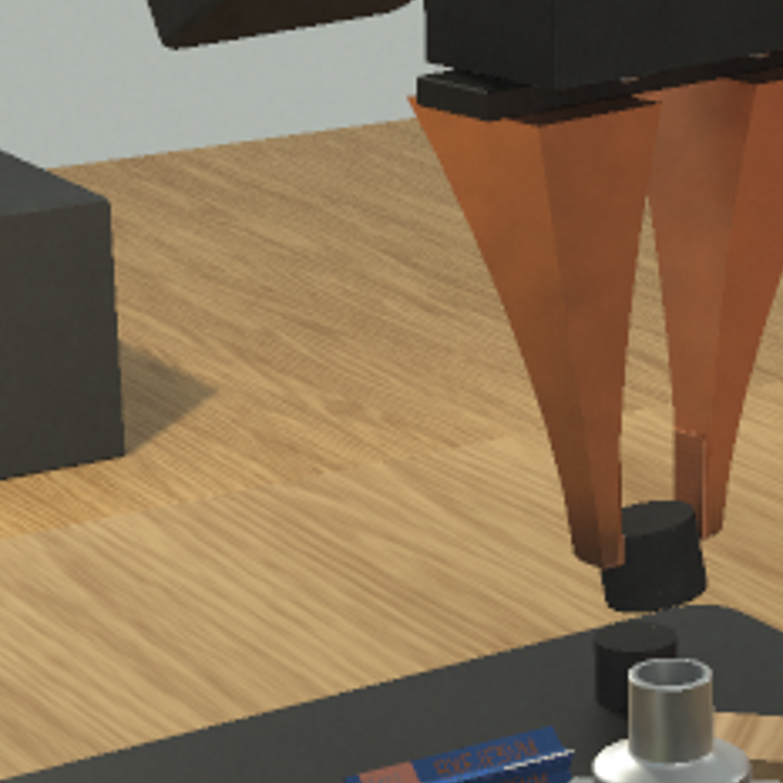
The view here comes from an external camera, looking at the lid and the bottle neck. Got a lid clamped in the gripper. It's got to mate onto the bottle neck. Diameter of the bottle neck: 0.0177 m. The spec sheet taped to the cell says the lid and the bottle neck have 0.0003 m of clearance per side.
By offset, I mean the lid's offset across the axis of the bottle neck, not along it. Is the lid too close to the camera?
No.

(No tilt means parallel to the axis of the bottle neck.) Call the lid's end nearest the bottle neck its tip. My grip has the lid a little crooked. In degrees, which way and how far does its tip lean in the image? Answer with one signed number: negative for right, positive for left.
-9.4°

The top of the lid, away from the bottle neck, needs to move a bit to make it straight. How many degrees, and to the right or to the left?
9.4° to the right
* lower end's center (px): (657, 594)
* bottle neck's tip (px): (670, 672)
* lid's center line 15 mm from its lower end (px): (644, 526)
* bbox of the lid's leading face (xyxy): [606, 575, 708, 613]
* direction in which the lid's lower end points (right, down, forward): [0.17, 0.95, 0.26]
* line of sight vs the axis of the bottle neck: 68.4°
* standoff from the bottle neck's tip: 15.1 mm
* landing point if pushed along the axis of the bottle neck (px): (658, 662)
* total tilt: 9.4°
